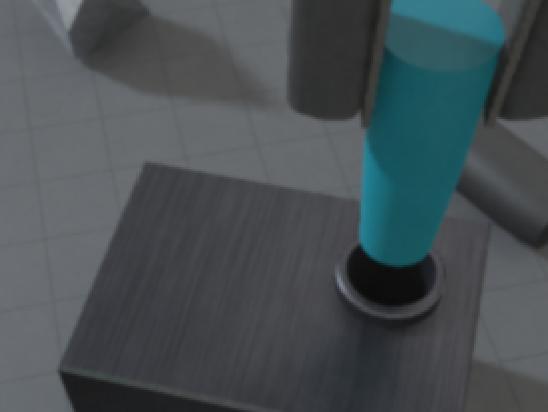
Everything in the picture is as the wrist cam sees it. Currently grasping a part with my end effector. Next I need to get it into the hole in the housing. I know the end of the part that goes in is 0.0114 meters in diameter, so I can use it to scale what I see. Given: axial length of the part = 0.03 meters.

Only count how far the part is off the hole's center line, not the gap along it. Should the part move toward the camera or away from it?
away
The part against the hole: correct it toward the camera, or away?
away
